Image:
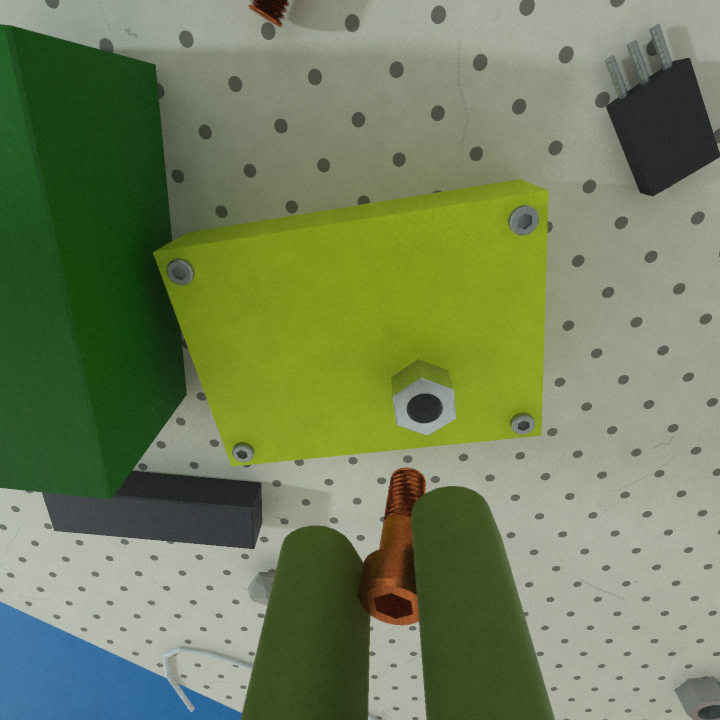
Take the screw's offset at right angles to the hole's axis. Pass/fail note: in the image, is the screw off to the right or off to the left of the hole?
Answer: Off to the left
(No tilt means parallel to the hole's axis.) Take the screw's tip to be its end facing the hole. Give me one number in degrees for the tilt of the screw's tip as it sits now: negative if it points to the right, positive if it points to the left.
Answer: -8°
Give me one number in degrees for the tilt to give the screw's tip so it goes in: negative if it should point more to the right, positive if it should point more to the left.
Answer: +8°
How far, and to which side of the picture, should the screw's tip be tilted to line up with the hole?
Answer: 8° to the left
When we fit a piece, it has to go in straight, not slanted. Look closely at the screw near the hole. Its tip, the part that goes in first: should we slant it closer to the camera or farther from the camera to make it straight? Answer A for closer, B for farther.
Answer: B
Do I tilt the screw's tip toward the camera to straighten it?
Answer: No.
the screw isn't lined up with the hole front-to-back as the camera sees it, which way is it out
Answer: back, away from the camera
